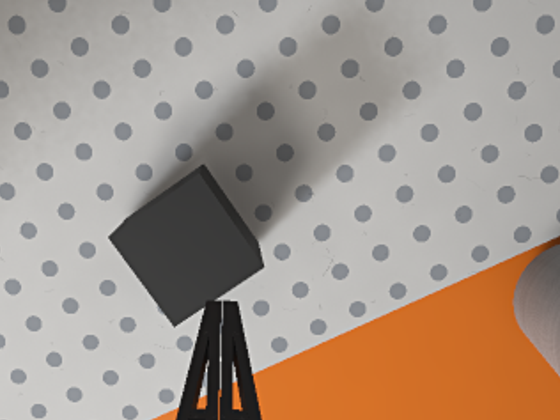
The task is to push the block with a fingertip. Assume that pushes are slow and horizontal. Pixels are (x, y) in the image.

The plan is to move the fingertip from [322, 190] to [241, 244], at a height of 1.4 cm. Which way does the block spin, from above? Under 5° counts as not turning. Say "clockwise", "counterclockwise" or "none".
clockwise
